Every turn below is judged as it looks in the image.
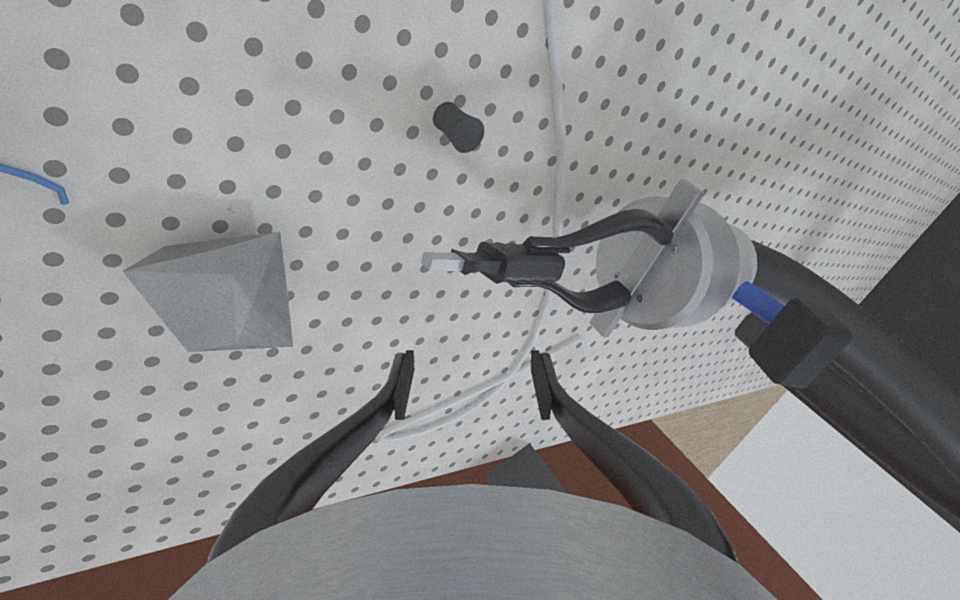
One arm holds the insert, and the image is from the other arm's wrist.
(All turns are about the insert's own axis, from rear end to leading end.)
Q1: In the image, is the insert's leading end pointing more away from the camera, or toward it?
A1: Toward
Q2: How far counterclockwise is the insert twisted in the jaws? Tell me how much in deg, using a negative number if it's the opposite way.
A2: 12.5
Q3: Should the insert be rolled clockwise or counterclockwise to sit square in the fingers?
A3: Clockwise
